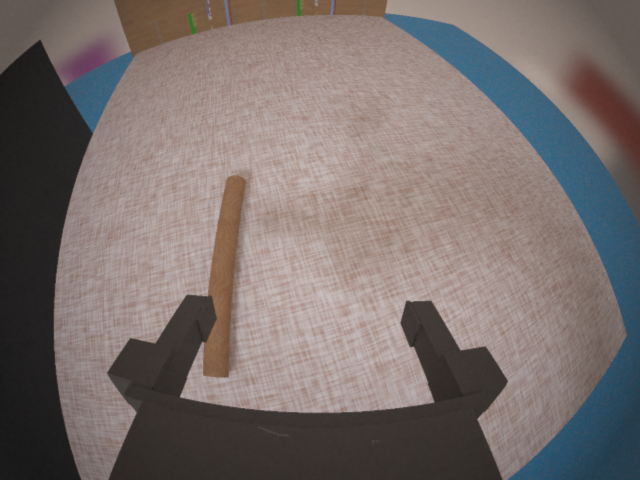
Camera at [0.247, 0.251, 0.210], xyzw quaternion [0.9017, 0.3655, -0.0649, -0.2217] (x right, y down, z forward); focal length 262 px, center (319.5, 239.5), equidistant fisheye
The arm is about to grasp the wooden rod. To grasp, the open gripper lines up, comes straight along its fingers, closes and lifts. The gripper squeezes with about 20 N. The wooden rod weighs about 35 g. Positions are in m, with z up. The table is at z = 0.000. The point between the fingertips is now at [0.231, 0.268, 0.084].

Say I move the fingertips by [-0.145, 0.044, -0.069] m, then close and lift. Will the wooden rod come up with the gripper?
Yes

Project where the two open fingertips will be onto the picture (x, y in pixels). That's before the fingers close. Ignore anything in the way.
[190, 185] and [281, 184]

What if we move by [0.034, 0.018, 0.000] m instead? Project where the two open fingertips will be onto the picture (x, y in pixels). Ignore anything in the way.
[285, 332] and [464, 325]

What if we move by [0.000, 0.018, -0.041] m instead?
[256, 302] and [398, 304]

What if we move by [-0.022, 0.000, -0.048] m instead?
[218, 299] and [355, 304]

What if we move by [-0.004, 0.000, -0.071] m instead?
[241, 322] and [366, 326]

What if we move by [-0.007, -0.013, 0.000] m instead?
[188, 314] and [376, 323]

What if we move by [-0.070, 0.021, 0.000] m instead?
[179, 202] and [330, 204]

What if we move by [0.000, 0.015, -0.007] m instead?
[239, 290] and [414, 293]

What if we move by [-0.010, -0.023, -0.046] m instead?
[203, 332] and [345, 340]
